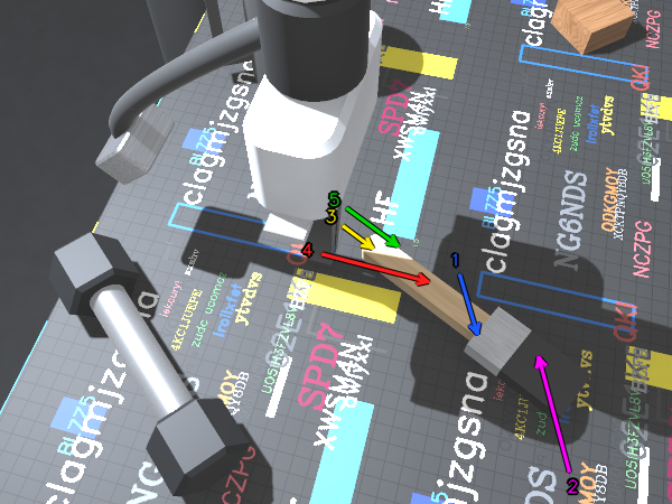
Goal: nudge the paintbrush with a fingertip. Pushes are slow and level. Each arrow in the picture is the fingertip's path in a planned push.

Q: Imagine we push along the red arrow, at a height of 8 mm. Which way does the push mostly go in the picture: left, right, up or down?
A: right

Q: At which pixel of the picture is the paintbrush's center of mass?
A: (478, 327)

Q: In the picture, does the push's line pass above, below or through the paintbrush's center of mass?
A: Above it

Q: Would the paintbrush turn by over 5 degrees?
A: Yes.
